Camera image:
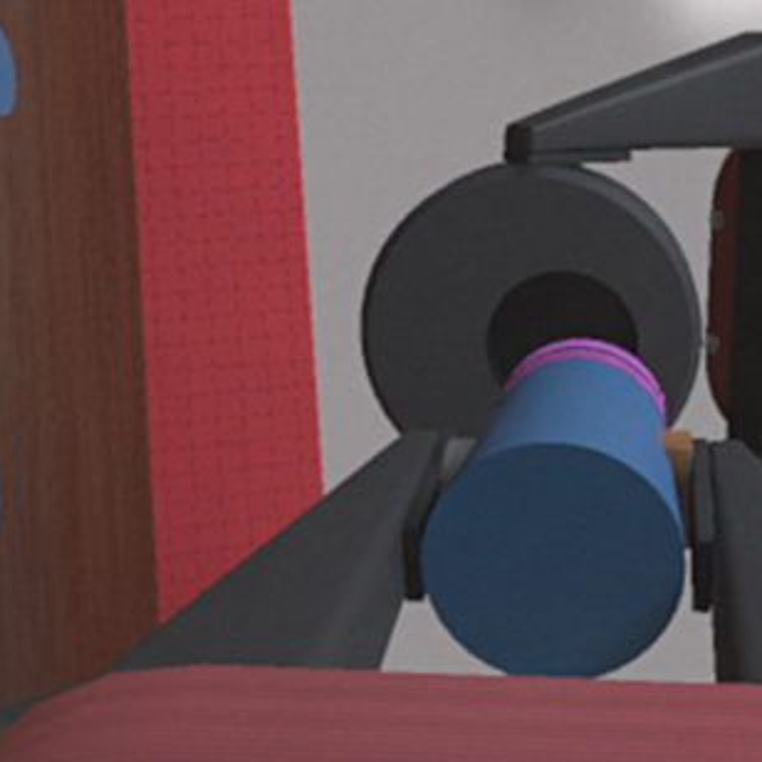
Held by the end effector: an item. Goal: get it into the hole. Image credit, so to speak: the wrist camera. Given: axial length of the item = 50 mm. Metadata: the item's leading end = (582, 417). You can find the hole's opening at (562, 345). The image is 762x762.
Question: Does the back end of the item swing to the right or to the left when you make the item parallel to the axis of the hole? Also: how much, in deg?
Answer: right, 1 degree
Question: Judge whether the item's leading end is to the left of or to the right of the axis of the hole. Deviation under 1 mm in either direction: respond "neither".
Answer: right
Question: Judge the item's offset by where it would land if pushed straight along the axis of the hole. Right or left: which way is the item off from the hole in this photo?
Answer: It's off to the right.
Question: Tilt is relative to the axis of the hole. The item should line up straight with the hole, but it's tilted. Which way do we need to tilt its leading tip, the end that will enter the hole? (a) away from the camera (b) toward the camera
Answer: a
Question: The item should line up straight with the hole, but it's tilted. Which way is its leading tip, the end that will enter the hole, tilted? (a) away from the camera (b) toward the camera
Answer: b
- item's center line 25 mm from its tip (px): (570, 480)
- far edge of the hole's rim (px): (548, 417)
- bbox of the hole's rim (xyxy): [486, 271, 638, 418]
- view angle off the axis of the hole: 16 degrees
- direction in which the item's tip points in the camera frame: [0.02, -0.24, 0.97]
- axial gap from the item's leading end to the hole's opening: 45 mm
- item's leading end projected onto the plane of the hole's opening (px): (592, 347)
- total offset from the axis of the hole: 6 mm
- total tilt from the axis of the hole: 3 degrees
